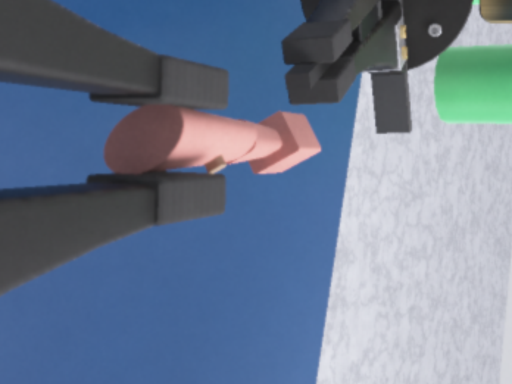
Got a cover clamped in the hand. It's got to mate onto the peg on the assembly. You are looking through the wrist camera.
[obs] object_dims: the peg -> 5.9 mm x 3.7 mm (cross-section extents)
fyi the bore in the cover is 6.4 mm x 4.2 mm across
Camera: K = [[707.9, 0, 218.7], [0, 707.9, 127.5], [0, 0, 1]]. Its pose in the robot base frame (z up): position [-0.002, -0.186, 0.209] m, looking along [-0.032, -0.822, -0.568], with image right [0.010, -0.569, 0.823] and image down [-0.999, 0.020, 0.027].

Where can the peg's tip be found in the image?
(297, 81)

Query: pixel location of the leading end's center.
(291, 143)

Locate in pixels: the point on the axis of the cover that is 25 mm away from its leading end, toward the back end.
(248, 142)

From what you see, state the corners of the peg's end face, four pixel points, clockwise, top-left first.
(284, 74), (308, 73), (310, 88), (286, 90)

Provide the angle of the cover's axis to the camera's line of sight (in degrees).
20.4

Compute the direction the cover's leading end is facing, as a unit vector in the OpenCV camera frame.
[0.44, 0.03, 0.90]

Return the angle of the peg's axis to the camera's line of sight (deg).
22.3

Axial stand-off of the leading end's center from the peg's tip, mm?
6.5 mm

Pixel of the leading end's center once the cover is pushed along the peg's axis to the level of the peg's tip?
(299, 133)

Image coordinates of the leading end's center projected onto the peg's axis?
(290, 90)

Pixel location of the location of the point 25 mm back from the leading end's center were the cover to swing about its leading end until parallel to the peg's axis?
(258, 188)

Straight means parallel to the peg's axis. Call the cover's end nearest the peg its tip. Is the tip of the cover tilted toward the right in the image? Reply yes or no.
yes

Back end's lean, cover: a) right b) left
b

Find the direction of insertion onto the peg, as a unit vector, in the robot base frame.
[0.32, -0.92, -0.21]

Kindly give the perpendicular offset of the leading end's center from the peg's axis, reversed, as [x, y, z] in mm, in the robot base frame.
[12.3, 3.9, 1.5]

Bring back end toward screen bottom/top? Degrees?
Toward screen bottom, 20.7°

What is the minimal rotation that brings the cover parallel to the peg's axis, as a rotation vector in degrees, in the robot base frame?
[4, -3, 21]

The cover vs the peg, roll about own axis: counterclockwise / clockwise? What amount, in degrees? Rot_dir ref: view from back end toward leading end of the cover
27.3° counterclockwise

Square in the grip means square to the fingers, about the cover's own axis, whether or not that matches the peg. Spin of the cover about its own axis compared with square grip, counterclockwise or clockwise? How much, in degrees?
29.3° counterclockwise

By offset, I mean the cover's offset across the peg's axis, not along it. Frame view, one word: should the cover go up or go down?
up

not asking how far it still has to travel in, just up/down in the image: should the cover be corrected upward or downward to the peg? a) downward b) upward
b
